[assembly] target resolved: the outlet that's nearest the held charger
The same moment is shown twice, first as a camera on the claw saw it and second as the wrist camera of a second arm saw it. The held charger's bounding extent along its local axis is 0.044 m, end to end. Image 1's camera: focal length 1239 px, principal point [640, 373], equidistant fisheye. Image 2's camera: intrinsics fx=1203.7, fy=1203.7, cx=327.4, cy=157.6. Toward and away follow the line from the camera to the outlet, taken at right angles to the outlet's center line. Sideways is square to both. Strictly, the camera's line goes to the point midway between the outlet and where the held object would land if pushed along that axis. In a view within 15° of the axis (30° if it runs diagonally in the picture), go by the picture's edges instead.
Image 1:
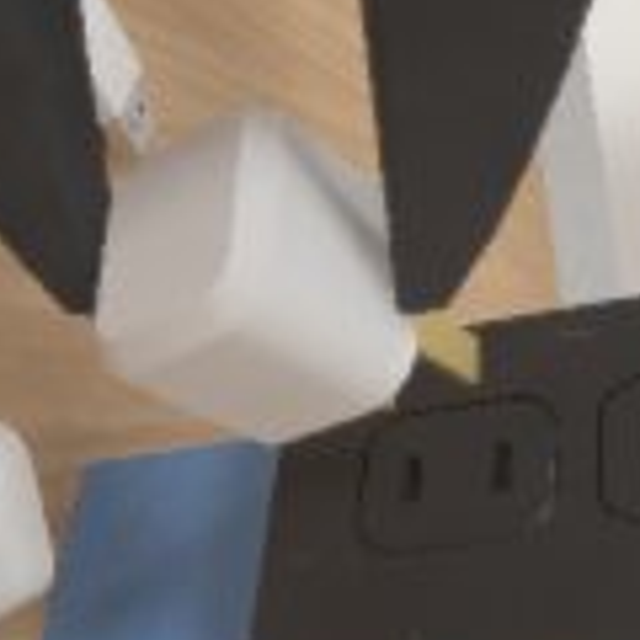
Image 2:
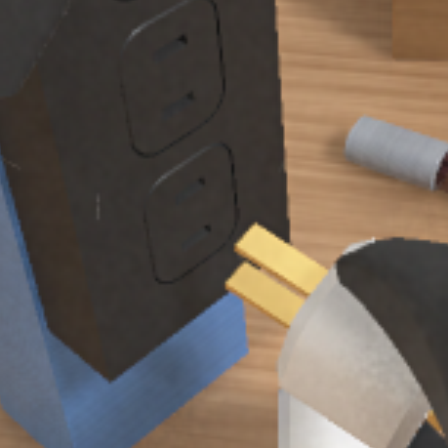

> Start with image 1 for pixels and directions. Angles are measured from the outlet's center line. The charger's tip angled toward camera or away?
away
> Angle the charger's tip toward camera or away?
toward
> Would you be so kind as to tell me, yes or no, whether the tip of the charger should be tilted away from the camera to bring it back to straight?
No
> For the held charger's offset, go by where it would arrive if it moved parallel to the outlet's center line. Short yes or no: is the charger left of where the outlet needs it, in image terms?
No
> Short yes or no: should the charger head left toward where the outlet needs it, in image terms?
Yes
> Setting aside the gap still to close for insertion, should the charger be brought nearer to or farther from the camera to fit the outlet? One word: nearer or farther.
nearer
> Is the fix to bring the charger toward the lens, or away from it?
Toward the lens, 1 mm.
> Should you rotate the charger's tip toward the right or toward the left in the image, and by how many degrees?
Toward the left, 20°
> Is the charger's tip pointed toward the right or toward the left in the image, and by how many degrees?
Toward the right, 20°
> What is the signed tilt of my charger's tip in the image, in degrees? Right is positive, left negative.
20°
